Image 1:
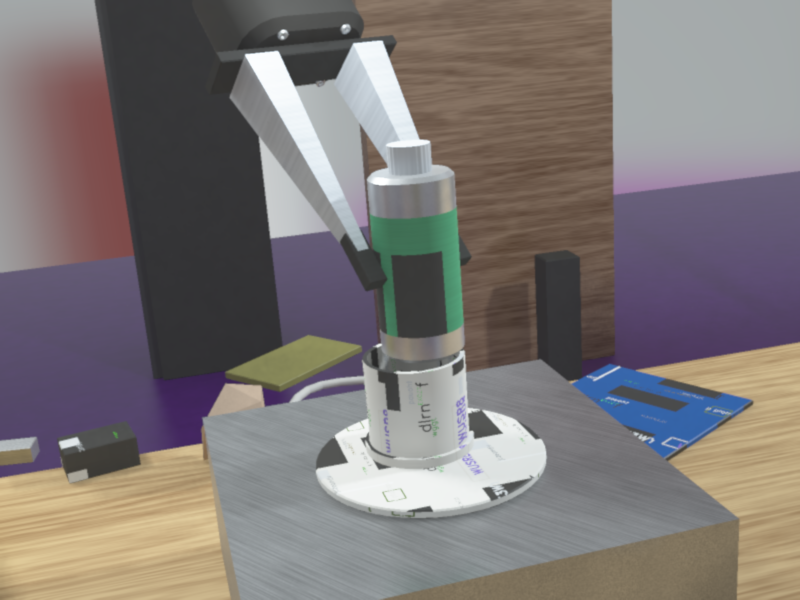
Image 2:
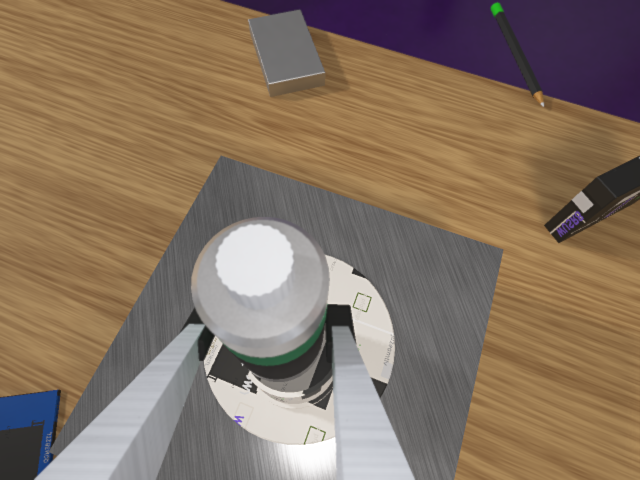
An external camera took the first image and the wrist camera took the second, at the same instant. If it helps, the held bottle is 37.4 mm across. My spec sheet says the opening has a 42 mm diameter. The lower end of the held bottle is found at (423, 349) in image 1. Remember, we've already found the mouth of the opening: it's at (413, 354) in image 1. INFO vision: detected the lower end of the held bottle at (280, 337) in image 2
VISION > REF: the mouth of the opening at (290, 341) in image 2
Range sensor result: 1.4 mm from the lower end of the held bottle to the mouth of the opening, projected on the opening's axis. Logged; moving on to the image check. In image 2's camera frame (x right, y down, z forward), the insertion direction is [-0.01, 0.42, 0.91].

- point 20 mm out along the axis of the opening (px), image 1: (410, 312)
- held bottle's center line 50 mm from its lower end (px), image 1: (415, 241)
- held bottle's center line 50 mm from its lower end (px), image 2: (270, 306)
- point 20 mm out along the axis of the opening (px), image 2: (288, 331)
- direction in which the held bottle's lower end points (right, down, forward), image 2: [-0.01, 0.42, 0.91]
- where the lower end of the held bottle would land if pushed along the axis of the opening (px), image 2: (280, 338)
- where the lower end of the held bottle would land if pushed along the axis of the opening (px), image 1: (423, 352)
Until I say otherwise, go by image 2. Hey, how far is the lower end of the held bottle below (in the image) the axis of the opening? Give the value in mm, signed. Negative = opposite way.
-1
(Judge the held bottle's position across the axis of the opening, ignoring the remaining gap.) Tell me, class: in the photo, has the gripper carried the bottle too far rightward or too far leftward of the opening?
It has carried it too far leftward.
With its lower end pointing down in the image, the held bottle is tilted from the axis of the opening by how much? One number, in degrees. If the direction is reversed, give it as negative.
-0.2
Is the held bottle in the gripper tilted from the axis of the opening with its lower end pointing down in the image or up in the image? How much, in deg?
up, 0.2 degrees
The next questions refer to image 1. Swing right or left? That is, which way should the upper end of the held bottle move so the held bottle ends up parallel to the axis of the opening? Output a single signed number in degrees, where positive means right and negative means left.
0.3
